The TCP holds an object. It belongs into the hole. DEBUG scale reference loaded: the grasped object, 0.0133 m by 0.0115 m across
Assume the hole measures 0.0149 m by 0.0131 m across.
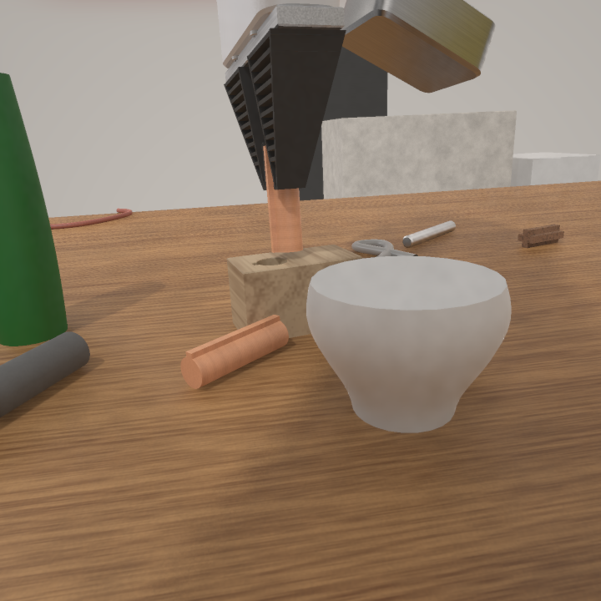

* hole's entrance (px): [272, 261]
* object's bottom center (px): [289, 250]
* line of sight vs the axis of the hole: 76.2 degrees
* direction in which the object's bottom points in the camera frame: [0.07, 0.97, 0.22]
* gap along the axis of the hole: 2.9 mm
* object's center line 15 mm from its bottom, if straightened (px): [287, 215]
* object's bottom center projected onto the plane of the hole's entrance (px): [290, 257]
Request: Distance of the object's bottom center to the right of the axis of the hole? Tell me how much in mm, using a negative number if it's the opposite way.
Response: 7.7
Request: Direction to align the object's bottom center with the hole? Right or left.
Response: left
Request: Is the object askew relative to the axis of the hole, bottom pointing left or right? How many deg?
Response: right, 1.0 degrees
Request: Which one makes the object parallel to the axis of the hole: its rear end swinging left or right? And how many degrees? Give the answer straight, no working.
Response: right, 1.0 degrees
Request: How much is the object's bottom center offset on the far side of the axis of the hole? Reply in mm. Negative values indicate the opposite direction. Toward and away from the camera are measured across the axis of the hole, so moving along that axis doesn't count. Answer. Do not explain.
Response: 5.6
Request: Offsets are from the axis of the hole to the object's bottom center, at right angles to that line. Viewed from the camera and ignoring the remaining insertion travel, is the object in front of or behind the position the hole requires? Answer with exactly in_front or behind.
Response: behind
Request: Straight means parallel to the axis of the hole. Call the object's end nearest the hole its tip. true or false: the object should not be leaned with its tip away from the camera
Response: false
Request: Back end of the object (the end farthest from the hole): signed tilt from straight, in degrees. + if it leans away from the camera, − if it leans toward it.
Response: 5.8°
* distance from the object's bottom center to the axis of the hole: 9.5 mm
